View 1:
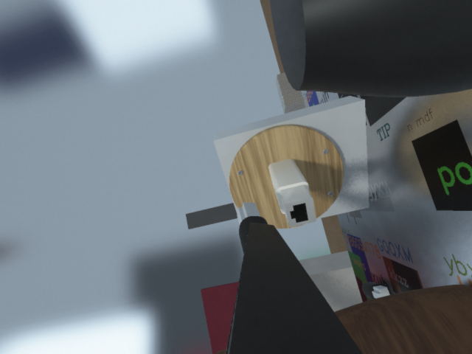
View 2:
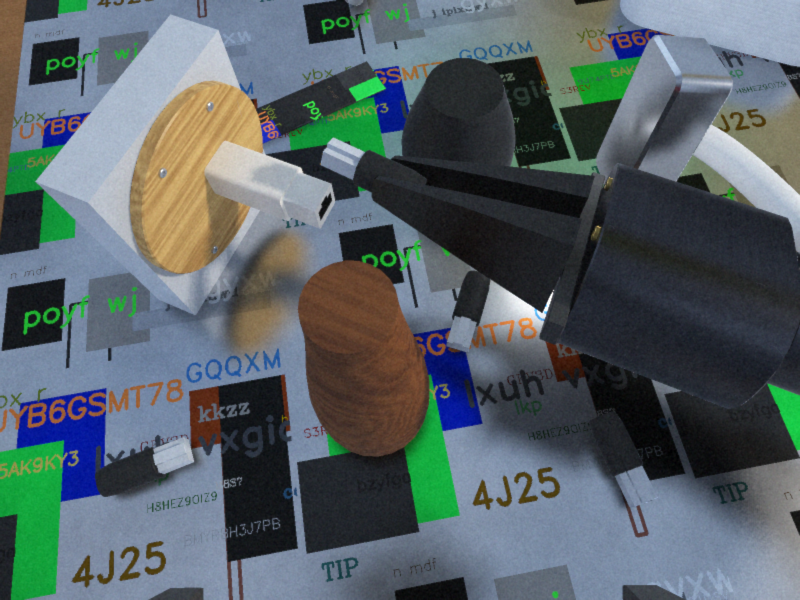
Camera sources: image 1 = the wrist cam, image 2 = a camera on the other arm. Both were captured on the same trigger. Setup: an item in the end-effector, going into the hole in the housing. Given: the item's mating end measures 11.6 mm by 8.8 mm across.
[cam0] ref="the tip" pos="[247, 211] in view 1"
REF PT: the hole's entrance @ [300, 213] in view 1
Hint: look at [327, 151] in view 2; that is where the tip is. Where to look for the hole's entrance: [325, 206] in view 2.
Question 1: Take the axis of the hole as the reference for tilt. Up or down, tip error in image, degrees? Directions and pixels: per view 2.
Up 5°
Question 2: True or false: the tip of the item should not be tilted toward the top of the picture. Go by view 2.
True
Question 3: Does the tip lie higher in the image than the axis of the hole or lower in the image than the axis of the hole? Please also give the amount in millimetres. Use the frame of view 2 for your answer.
22.2 mm higher
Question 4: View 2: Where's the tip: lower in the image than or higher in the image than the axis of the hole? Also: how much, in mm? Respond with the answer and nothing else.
22.2 mm higher
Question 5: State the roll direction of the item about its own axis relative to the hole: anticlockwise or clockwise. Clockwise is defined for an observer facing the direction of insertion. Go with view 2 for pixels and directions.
Clockwise
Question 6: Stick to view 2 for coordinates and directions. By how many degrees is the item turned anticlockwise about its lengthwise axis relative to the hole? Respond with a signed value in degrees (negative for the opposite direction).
-23
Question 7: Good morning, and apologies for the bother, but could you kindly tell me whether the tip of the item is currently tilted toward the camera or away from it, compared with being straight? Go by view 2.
Toward
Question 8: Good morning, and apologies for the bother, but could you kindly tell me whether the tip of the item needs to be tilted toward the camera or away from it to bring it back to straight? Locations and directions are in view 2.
Away
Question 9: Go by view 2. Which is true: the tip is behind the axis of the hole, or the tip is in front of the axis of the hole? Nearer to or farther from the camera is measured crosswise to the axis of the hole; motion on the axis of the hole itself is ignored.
In front
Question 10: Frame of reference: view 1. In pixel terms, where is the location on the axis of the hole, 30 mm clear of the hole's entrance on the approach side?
[317, 251]
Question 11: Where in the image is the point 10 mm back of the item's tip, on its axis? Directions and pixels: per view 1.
[250, 222]
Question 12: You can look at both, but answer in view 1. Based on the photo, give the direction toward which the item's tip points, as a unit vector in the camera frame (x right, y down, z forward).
[-0.14, -0.41, 0.90]
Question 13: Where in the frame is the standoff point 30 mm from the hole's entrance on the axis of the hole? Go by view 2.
[386, 229]
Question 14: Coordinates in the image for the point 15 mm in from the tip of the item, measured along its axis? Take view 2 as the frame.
[360, 166]
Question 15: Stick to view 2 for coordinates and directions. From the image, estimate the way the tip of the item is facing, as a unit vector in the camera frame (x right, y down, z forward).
[-0.90, -0.43, 0.05]
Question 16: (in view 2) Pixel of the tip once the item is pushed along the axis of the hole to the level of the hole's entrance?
[326, 150]
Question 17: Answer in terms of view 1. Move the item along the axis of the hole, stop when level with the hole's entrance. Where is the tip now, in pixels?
[247, 210]
